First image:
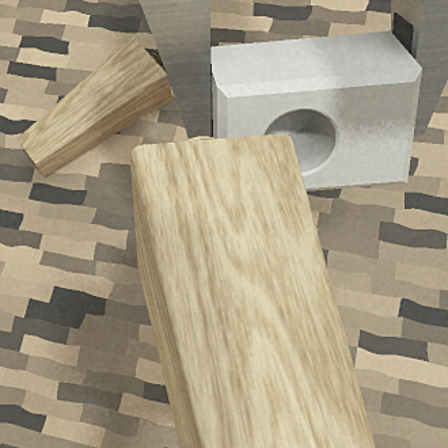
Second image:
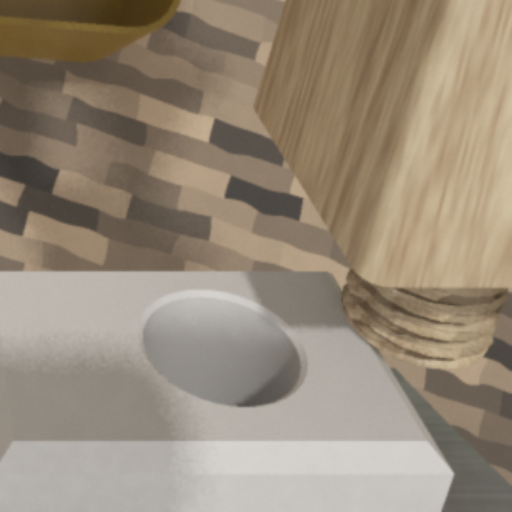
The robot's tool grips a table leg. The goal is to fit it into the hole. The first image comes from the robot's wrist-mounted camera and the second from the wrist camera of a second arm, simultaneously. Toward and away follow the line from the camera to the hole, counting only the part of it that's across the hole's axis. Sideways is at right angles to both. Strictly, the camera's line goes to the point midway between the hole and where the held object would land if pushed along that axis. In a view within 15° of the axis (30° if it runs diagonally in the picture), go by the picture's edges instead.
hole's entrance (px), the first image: (299, 143)
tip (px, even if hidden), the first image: (200, 164)
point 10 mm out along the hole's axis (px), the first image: (309, 165)
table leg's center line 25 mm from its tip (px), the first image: (215, 221)
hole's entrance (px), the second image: (221, 343)
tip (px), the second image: (412, 321)
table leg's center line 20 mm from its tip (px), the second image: (456, 177)
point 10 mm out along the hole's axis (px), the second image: (233, 273)
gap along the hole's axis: 0 mm
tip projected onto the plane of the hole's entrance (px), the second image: (411, 323)
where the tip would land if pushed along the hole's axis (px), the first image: (200, 163)
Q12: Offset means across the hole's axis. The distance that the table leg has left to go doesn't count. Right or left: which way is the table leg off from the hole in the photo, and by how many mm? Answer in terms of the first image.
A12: Left, 23 mm
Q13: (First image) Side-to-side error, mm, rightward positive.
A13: -23 mm
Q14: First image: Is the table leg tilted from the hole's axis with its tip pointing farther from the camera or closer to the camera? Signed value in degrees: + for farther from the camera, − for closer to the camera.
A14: 1
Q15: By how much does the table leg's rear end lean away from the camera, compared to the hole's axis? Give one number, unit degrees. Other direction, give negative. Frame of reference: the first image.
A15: -1
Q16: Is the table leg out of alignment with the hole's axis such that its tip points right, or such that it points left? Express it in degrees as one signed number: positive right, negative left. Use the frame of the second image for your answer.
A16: -1
